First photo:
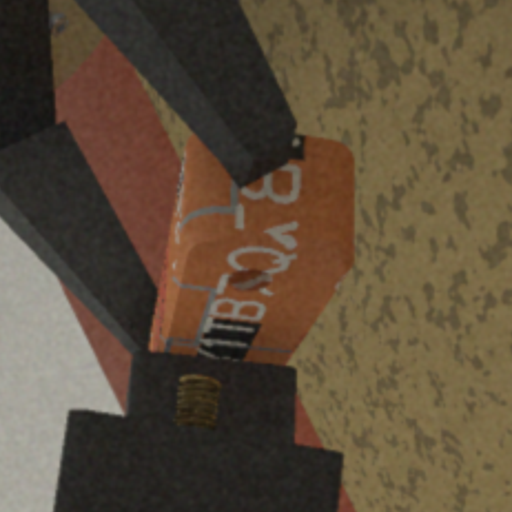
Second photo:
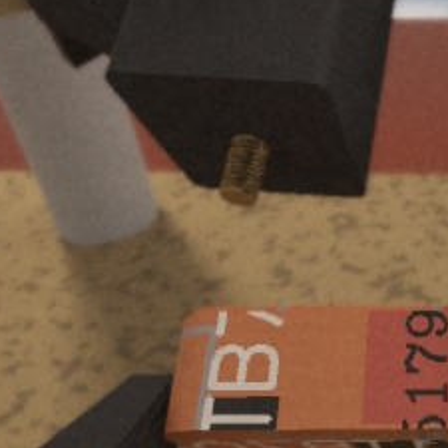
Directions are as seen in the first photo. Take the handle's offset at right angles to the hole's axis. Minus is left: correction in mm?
6.6 mm

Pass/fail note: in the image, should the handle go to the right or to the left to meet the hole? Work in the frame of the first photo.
To the right

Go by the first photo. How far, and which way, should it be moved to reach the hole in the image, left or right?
6.6 mm right

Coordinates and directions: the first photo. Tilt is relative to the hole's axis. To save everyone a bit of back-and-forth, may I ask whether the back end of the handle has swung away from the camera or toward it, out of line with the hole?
Away

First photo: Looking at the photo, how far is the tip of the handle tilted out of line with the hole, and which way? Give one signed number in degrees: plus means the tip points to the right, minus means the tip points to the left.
4°

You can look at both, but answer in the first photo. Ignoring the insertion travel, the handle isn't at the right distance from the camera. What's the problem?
It's too close to the camera.

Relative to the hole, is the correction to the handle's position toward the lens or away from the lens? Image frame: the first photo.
Away from the lens
